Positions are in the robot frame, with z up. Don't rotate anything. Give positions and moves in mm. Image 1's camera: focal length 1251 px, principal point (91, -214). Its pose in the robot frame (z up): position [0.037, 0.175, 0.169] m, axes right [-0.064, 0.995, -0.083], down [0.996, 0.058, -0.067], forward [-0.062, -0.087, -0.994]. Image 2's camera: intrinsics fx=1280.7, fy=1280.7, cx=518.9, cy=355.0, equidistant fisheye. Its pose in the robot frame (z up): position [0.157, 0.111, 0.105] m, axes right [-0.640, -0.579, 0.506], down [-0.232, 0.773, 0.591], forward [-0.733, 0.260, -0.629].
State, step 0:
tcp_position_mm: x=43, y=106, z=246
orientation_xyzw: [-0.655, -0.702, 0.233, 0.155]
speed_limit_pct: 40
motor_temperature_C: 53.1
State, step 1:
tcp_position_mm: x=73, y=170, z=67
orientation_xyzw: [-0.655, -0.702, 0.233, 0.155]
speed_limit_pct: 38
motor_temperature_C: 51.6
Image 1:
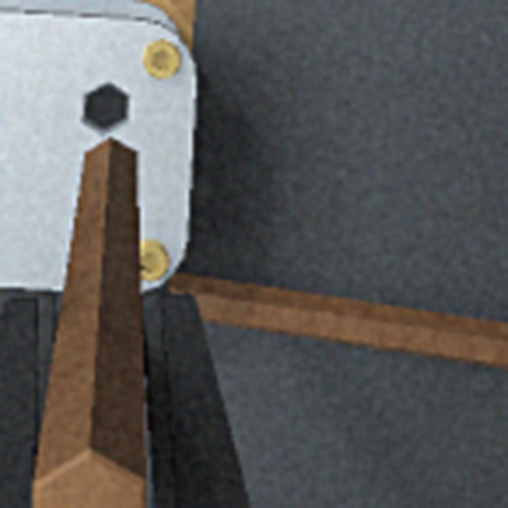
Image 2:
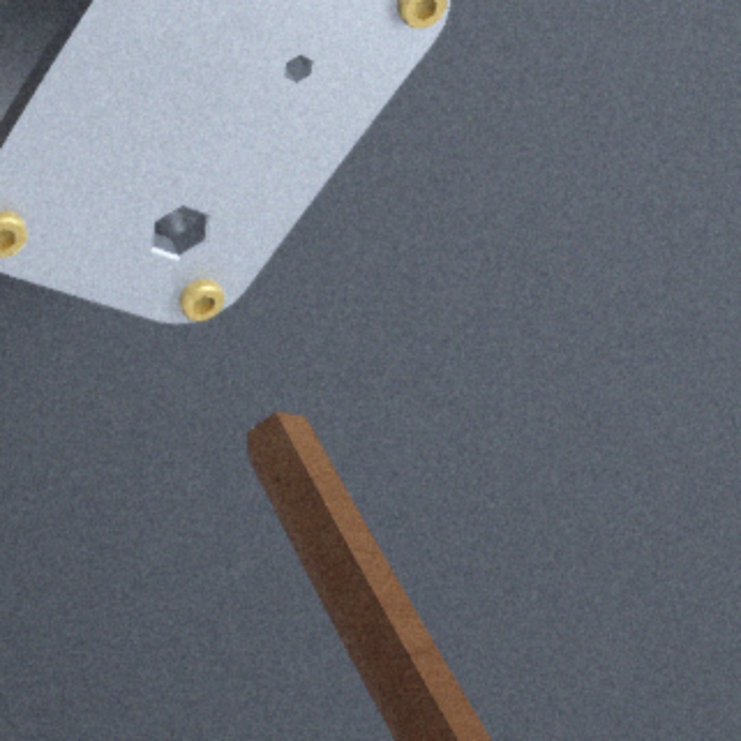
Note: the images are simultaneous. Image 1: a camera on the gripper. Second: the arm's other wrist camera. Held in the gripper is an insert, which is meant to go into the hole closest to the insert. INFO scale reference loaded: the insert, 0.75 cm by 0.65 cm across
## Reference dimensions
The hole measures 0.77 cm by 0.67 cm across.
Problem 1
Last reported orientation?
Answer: [-0.655, -0.702, 0.233, 0.155]
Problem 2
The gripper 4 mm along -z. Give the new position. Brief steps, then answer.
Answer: Now at x=73, y=170, z=67
Move by x=0, y=0, z=-4
x: 73 + 0 = 73
y: 170 + 0 = 170
z: 67 - 4 = 63
Final answer: x=73, y=170, z=63
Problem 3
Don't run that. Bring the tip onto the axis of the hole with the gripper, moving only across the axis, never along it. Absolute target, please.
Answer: x=73, y=170, z=67
